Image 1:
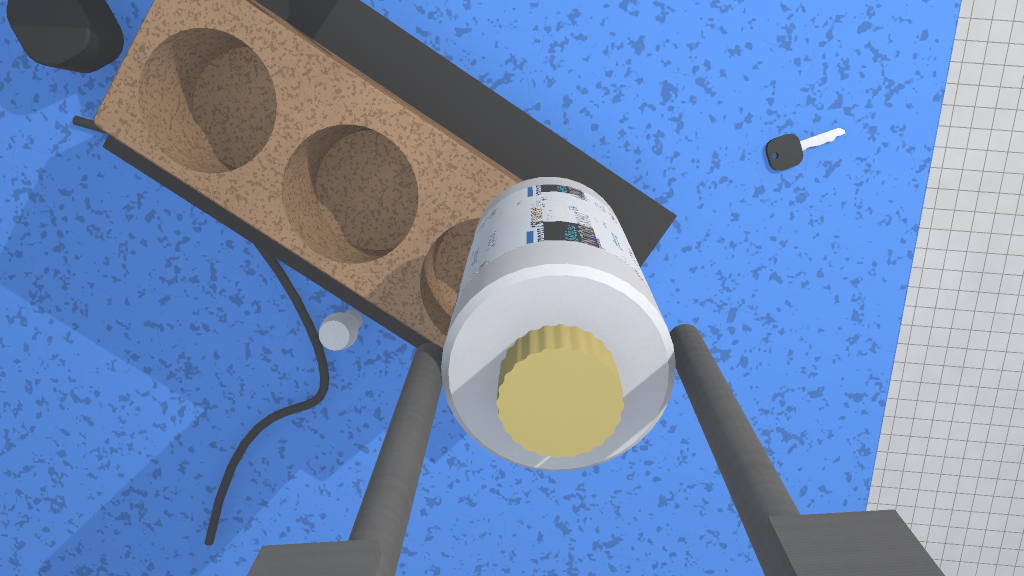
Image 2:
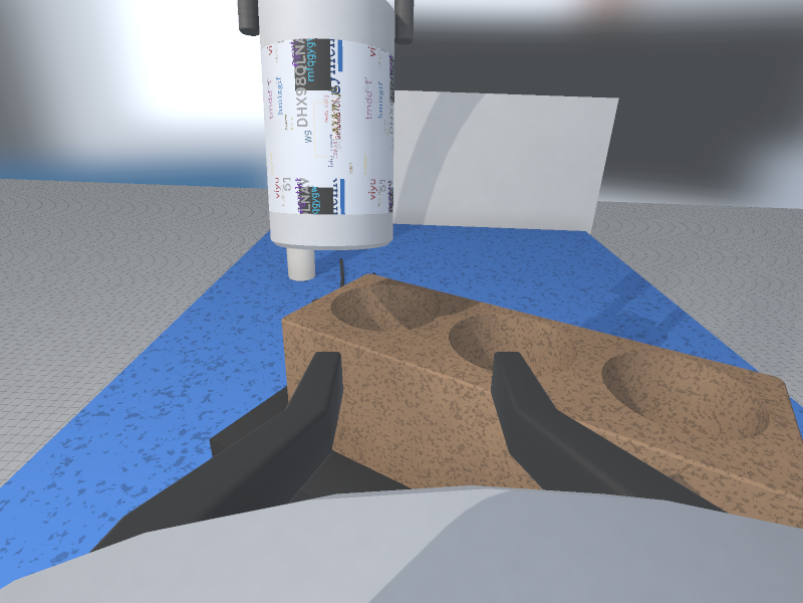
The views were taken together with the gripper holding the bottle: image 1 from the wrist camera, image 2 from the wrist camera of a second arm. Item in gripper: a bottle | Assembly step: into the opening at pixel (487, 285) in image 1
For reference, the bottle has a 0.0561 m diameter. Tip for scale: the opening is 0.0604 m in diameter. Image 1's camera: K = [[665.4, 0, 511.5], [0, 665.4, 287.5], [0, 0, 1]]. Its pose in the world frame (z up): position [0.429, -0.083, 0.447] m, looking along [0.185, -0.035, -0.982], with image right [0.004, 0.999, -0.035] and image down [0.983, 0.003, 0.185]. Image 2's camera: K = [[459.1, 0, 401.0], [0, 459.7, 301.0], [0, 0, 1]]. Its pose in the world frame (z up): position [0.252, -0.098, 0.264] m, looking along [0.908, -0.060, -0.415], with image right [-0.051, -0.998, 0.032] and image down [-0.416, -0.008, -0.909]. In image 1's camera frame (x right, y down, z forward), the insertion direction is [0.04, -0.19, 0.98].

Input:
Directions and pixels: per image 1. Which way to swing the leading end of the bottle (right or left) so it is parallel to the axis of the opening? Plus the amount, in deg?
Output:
Right, 1°
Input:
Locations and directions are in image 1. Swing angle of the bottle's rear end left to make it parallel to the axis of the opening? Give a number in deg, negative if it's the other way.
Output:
+1
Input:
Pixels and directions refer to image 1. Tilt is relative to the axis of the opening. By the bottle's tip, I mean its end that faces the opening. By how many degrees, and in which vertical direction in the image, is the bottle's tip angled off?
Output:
11° up
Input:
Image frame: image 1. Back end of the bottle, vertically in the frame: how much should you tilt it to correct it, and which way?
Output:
11°, up
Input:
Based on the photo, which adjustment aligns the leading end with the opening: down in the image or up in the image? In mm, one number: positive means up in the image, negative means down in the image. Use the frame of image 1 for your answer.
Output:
-21
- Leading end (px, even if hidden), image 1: (547, 249)
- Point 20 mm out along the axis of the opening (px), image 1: (483, 294)
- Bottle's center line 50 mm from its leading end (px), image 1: (551, 300)
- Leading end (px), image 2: (332, 242)
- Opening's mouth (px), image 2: (385, 305)
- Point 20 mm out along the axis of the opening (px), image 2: (386, 271)
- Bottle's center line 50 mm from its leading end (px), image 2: (330, 129)
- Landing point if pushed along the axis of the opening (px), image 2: (335, 323)
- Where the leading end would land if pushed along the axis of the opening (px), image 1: (546, 237)
